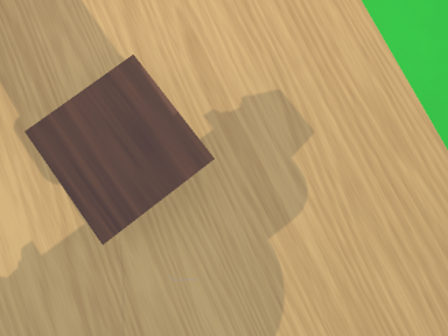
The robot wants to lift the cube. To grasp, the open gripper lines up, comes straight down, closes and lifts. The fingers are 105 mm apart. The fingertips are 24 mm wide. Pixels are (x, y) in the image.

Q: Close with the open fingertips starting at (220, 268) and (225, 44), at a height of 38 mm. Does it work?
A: No
